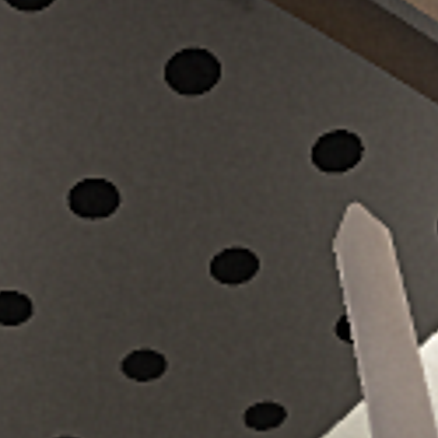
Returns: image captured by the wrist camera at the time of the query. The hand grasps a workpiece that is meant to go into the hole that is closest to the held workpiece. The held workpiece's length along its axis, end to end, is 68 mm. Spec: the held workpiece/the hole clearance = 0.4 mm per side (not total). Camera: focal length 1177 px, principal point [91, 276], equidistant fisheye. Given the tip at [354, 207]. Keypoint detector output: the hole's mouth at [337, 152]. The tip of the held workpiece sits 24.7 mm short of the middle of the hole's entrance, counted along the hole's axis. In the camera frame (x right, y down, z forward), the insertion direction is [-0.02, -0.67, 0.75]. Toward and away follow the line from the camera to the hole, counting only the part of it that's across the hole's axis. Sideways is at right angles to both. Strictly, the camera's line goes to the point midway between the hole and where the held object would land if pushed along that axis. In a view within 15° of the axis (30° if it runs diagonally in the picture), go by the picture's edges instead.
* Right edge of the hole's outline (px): [362, 144]
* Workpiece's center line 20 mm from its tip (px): [375, 297]
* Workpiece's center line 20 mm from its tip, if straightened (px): [379, 292]
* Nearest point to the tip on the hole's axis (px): [363, 241]
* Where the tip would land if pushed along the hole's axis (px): [327, 119]
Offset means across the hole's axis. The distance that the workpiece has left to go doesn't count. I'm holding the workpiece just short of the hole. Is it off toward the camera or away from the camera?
It's off toward the camera.
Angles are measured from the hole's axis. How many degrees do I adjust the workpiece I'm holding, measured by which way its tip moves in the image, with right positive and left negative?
-2.2°
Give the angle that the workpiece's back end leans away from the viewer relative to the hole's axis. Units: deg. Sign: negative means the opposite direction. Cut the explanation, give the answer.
2.2
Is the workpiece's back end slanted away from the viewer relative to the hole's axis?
Yes
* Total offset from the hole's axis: 7 mm
